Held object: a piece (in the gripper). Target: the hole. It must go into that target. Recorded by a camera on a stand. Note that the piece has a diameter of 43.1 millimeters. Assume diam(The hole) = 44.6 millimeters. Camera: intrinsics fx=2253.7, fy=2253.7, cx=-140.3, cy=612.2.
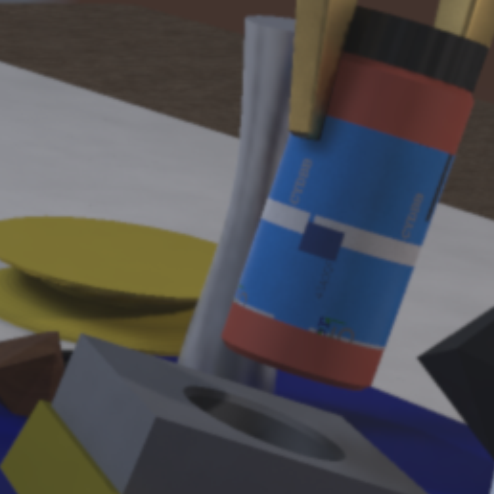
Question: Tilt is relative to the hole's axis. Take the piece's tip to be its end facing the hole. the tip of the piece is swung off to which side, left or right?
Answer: right
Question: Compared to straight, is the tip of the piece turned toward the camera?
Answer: Yes
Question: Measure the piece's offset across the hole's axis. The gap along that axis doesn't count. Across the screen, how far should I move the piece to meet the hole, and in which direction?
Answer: 1.2 mm to the left
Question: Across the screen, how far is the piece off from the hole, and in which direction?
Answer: 1.2 mm to the right
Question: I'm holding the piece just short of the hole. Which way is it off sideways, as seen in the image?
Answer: Right.
